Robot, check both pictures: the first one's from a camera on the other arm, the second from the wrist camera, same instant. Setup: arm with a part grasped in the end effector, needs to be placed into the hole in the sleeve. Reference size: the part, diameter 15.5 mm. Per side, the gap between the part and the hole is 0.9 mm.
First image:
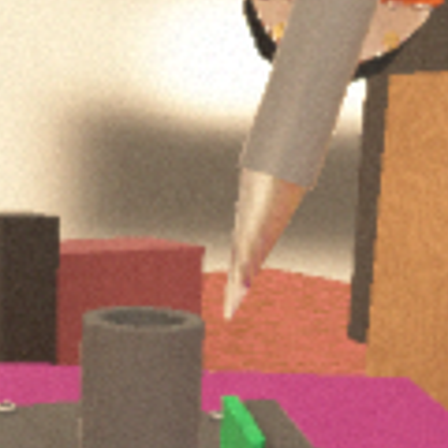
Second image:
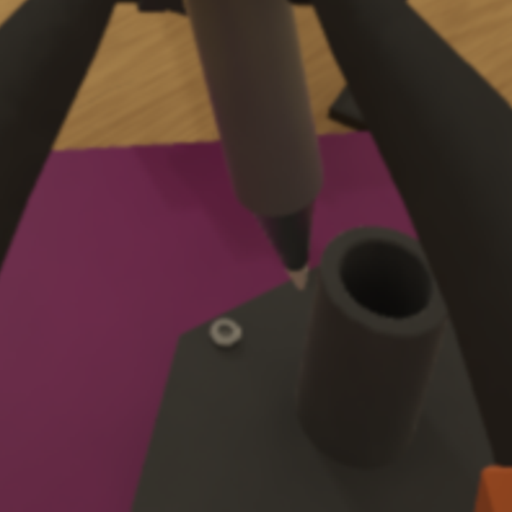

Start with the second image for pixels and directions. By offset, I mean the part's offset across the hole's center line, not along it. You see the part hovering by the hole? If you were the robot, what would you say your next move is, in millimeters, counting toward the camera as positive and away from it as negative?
-8.2 mm
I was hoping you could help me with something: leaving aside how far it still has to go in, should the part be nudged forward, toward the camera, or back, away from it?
back
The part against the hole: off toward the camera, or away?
toward the camera
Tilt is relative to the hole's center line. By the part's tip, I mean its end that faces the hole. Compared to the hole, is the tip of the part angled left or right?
Right.
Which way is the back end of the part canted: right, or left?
It's canted left.
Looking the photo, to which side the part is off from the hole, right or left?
Left
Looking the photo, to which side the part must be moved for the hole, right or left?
Right
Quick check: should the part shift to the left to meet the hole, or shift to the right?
It should shift to the right.
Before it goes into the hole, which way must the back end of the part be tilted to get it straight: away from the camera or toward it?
The back end must be tilted 9° away from the camera.
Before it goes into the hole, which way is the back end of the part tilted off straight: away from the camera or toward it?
The back end is tilted 9° toward the camera.
